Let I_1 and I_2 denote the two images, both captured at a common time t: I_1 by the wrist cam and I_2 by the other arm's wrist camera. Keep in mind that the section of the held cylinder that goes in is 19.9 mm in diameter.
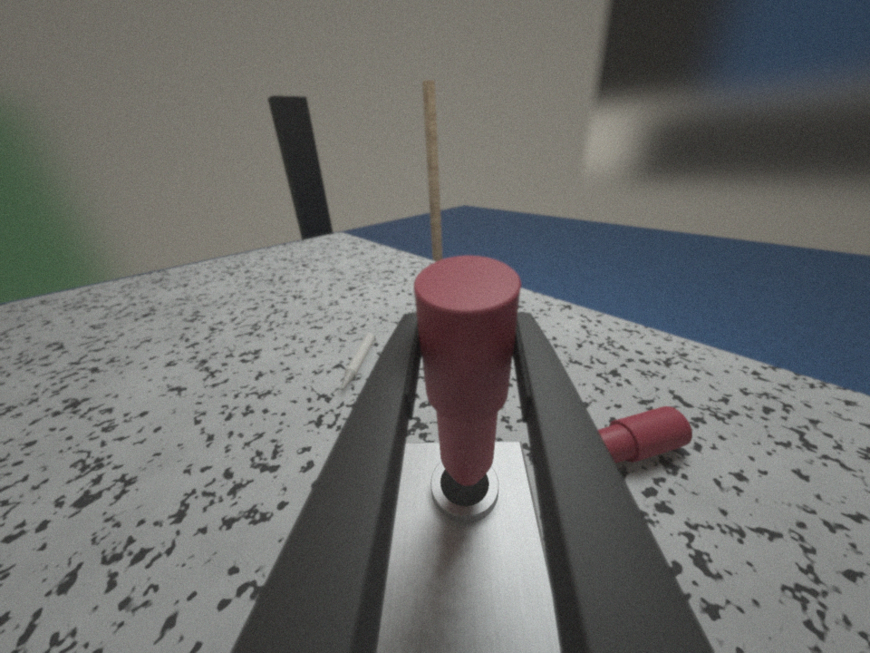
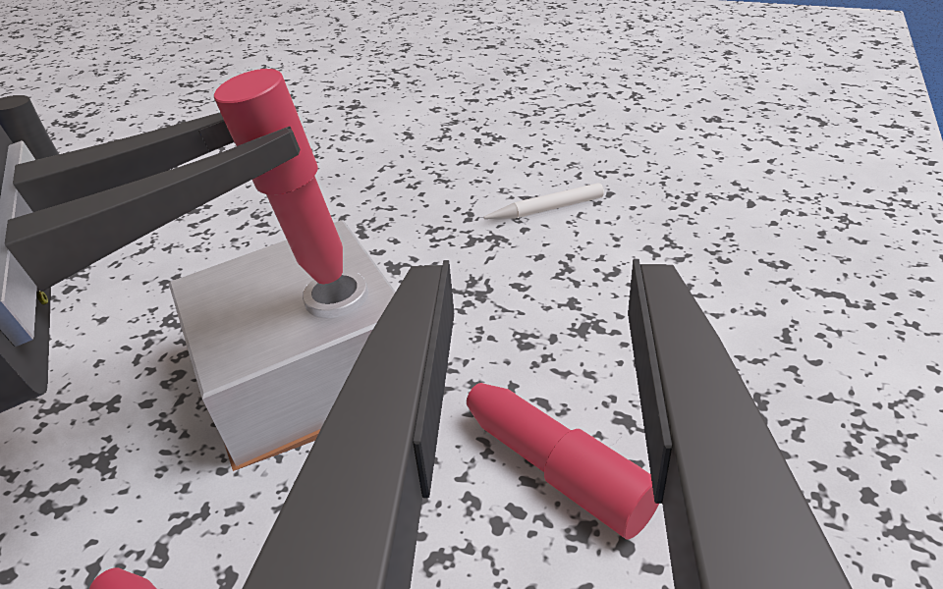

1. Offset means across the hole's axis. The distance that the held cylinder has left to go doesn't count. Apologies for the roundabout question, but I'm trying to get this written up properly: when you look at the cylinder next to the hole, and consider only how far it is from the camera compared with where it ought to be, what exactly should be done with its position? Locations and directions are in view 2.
Move it farther from the camera

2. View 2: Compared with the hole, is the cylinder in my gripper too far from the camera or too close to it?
It's too close to the camera.

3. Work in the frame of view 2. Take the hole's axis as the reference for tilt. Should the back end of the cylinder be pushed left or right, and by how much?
Right, 5°
